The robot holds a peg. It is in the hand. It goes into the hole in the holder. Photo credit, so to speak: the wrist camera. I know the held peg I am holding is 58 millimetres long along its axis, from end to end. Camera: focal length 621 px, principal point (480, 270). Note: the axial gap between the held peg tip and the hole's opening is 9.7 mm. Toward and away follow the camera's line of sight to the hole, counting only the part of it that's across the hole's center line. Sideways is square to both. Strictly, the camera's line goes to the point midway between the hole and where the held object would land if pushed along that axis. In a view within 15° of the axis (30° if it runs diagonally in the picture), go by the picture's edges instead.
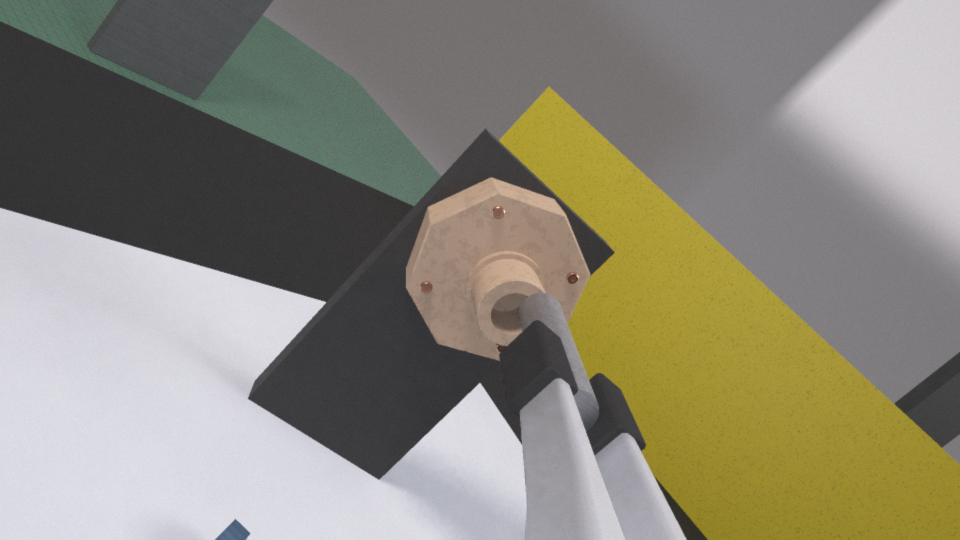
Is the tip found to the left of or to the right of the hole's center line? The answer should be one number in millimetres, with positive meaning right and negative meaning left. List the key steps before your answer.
Tip at (539, 312), hole at (513, 314)
Gap along the axis ≈ 9.7 mm
Pushed straight in, it lands at (534, 300)
Its miss has a component of 24.3 px right
Scale that way ≈ 2.77 px/mm
Offset = 24.3 / 2.77 = 8.8 mm
=> 8.8
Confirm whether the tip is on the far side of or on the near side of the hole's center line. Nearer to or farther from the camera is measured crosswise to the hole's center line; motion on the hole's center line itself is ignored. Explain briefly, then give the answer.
Tip at (539, 312), hole at (513, 314)
Gap along the axis ≈ 9.7 mm
Pushed straight in, it lands at (534, 300)
Its miss has a component of 5.7 px to the near side
Scale that way ≈ 2.44 px/mm
Offset = 5.7 / 2.44 = 2.3 mm
=> Near side
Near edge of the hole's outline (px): (506, 294)
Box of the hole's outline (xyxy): [490, 293, 536, 334]
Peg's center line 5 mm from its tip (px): (541, 318)
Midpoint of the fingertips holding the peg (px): (561, 373)
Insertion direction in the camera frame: [-0.11, -0.39, 0.91]
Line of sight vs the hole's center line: 29 degrees
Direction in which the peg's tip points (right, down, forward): [-0.05, -0.38, 0.92]
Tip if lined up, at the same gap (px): (518, 326)
